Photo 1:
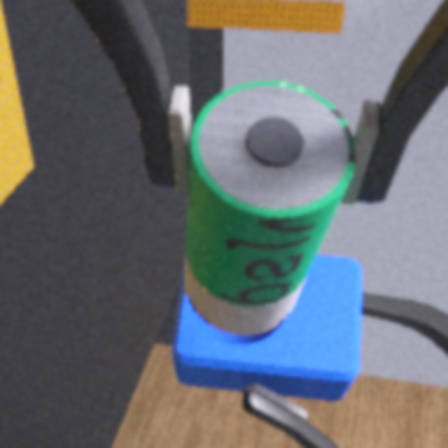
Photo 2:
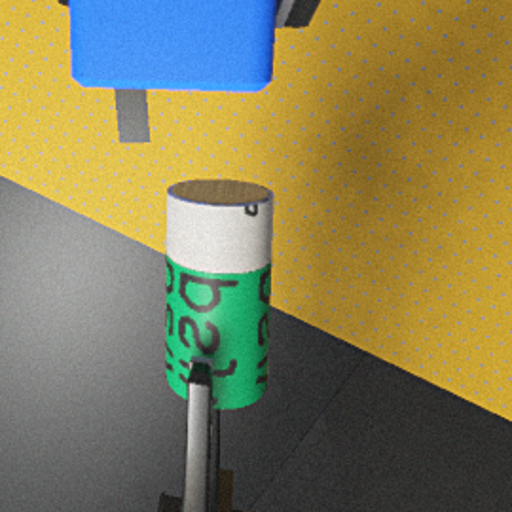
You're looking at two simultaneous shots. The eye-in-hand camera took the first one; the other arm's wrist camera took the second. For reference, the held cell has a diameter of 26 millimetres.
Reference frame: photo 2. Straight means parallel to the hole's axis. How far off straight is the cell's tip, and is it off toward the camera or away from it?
4.7°, away from the camera
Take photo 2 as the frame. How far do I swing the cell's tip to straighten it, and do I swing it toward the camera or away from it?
4.7°, toward the camera
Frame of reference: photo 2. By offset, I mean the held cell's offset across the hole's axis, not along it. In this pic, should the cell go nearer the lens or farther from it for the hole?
Farther
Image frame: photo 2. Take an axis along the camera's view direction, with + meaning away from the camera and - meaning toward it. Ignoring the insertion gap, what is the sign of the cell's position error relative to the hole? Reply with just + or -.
-
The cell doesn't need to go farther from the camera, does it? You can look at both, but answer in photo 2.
Yes, it does.
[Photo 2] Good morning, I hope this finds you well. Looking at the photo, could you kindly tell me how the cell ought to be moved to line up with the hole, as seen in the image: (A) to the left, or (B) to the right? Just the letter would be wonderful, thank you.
A
